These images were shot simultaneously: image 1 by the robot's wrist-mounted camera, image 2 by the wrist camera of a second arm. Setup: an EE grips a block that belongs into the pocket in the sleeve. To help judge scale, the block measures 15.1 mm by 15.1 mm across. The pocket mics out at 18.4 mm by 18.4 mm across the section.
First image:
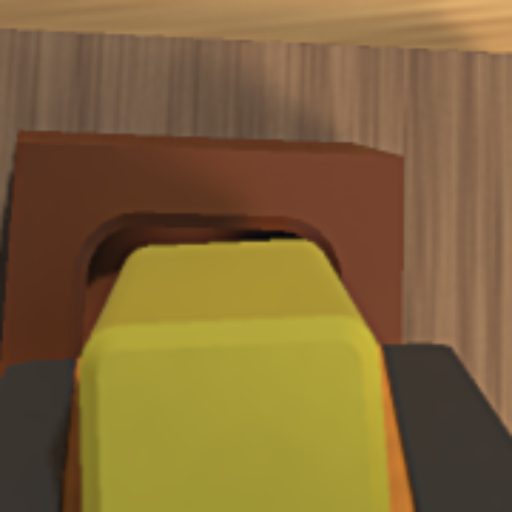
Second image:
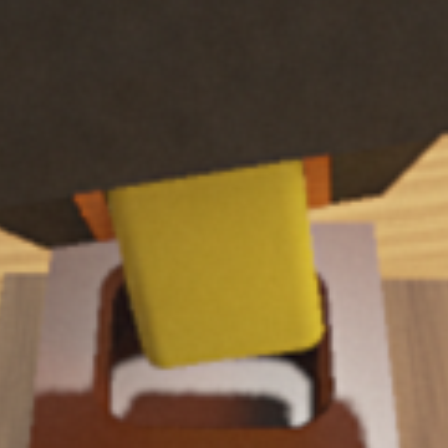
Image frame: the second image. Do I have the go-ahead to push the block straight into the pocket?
No. Swing the block's back end 8° to the right, pivoting on its tip. Turn it 5° clockwise, as seen from its back end. Shift the block 1.2 mm to the left and 1.3 mm toward the viewer. Then guide it straight in.
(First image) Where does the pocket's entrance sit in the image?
[205, 358]
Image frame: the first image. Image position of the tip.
[228, 349]
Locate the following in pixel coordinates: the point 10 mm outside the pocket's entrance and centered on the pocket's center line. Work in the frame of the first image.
[226, 393]
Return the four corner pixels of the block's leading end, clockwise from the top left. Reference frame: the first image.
[136, 259], [312, 251], [324, 441], [142, 450]
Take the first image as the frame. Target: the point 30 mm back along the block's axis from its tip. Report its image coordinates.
[235, 485]
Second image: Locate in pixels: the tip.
[228, 303]
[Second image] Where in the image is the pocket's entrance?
[214, 337]
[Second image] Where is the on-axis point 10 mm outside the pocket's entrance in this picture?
[215, 255]
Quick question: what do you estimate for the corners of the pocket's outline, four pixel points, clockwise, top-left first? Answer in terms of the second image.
[114, 263], [314, 265], [324, 418], [103, 416]
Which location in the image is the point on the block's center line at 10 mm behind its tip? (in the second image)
[213, 219]
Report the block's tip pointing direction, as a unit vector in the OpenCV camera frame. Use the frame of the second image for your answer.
[0.13, 0.77, 0.62]
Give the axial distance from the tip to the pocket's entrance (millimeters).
3.0 mm
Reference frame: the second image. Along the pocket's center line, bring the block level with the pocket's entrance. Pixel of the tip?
[228, 327]
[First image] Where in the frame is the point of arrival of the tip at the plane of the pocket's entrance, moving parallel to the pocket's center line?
[222, 340]
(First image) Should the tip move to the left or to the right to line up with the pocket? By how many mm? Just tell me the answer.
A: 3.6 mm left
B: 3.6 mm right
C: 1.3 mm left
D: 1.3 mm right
C
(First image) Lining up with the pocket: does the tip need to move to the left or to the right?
left
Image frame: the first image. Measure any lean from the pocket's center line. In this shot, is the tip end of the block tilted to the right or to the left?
It's tilted to the right.
